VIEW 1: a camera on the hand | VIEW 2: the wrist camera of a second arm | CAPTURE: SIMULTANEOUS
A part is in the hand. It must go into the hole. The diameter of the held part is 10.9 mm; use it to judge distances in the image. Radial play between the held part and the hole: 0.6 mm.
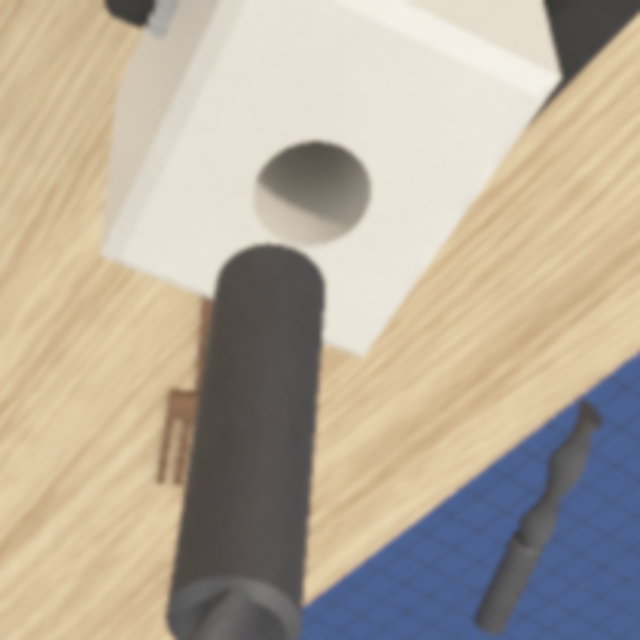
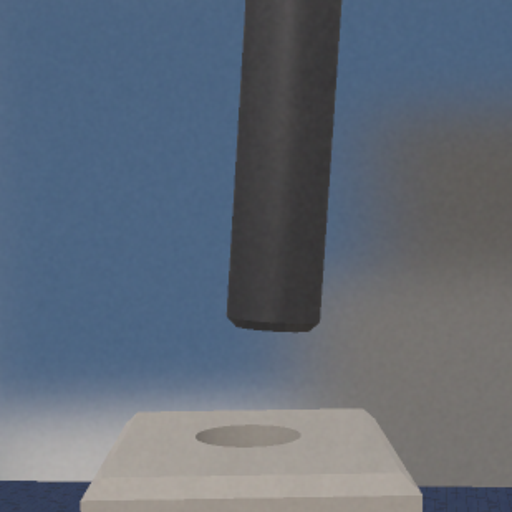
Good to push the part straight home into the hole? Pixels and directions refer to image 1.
Not yet. Swing the part's tail end 5° right, pivoting on its leading end. Move the part 4 mm right and 2 mm to the near side. Then push it straight in.
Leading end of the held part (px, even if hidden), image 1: (271,284)
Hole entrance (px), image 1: (311,195)
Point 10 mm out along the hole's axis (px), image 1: (314,256)
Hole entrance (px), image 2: (248,435)
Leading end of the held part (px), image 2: (272,328)
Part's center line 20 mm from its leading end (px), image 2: (283,154)
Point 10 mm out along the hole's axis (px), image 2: (247,348)
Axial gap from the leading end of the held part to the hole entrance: 12 mm
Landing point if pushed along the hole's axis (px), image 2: (273,428)
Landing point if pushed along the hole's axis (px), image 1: (270,211)
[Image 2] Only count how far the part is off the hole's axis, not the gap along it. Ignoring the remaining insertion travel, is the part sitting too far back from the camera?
Yes.
